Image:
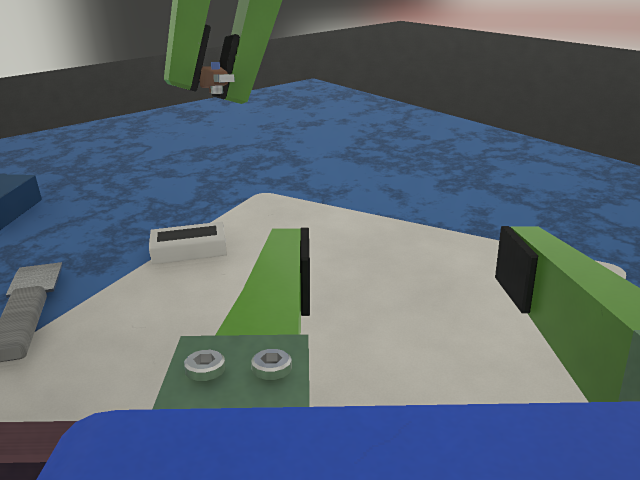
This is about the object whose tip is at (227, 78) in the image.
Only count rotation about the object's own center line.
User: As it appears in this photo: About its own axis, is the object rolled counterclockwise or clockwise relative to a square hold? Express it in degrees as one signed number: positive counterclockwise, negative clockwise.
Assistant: 16.9
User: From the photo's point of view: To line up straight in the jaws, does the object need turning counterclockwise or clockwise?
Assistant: Clockwise
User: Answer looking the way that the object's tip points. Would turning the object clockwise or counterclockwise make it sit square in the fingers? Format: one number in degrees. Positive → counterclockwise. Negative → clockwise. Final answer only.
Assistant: 16.9
